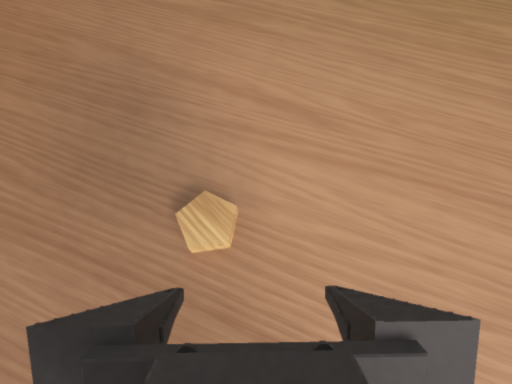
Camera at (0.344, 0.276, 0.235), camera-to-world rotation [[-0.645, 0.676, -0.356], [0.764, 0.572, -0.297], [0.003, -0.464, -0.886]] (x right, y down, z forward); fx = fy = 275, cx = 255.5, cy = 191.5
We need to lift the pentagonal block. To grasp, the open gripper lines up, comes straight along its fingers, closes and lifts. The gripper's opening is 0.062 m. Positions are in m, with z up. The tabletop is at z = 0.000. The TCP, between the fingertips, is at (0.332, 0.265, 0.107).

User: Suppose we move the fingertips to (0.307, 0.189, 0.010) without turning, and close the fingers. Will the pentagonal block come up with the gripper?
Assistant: Yes.
